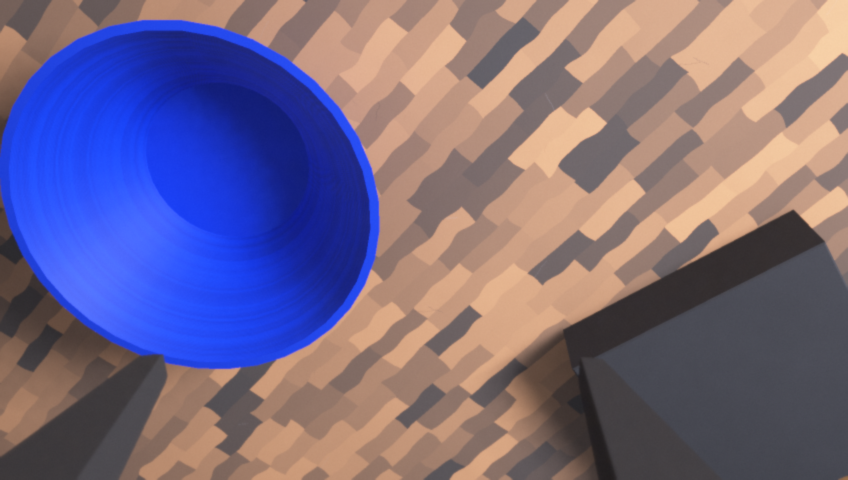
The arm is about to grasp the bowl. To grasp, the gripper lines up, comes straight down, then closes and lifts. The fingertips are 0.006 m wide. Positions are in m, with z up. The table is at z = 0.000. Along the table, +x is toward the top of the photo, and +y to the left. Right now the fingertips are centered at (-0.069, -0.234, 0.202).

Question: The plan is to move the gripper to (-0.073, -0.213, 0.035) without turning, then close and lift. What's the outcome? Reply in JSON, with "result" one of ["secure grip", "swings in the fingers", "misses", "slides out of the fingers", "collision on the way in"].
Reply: {"result": "swings in the fingers"}

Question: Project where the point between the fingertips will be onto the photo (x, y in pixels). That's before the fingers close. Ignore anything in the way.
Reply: (358, 119)

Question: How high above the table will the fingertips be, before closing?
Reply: 0.035 m
